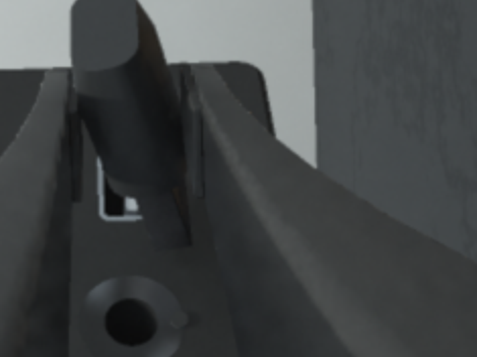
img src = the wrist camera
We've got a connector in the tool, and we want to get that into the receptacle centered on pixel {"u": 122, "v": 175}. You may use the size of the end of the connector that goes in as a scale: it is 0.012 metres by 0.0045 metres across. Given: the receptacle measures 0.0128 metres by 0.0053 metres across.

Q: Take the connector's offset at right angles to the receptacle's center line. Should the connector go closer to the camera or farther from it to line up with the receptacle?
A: Farther

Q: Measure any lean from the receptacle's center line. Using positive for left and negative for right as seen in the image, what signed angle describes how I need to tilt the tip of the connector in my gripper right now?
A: 14°

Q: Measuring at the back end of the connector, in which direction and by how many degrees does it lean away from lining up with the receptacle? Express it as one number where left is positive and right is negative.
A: +14°

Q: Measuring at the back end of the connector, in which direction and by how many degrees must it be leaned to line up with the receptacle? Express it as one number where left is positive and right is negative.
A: -14°

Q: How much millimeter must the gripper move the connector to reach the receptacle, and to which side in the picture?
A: 5.8 mm to the left
